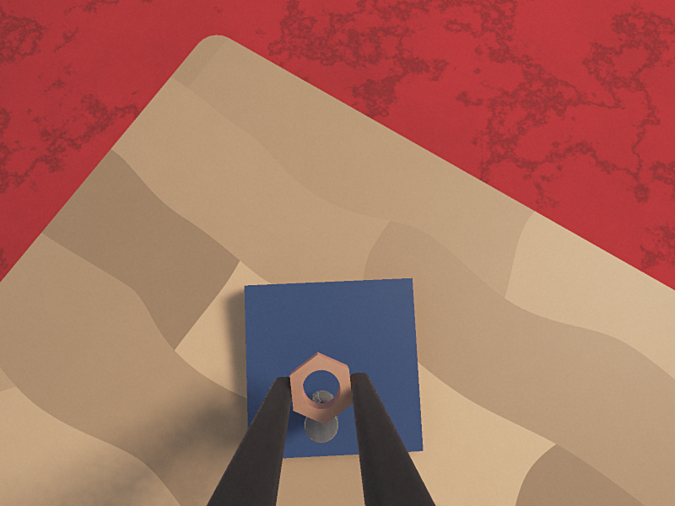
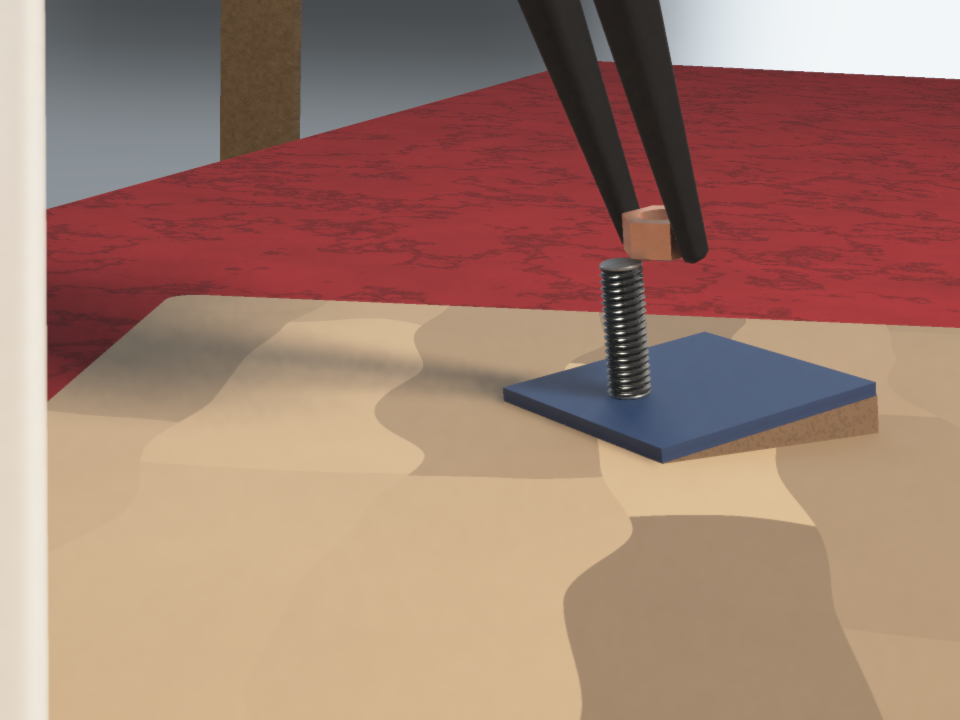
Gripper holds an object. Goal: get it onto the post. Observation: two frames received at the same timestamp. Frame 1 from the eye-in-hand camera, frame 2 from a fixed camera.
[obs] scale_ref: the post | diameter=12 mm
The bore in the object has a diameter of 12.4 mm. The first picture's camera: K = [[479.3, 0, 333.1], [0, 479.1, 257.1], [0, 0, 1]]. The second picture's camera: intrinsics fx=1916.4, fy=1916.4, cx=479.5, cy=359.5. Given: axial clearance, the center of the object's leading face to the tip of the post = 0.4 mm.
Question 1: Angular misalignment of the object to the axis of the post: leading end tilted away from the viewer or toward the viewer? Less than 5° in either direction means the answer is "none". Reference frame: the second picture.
none
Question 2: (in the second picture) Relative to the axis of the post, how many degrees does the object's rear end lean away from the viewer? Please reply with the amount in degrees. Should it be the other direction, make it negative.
-1
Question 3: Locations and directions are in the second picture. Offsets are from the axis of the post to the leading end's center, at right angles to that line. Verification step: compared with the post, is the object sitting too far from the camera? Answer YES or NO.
YES
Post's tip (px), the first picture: (321, 425)
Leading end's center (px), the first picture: (321, 384)
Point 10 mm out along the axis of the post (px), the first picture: (320, 432)
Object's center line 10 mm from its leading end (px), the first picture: (321, 389)
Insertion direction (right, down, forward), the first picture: [-0.01, 0.11, 0.99]
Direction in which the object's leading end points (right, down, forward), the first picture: [-0.03, 0.11, 0.99]
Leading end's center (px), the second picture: (662, 251)
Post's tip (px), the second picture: (620, 262)
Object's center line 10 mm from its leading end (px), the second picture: (661, 215)
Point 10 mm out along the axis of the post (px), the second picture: (618, 225)
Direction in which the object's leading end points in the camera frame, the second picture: [0.08, 0.95, 0.30]
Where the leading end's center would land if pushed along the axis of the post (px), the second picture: (663, 252)
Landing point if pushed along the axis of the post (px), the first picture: (321, 384)
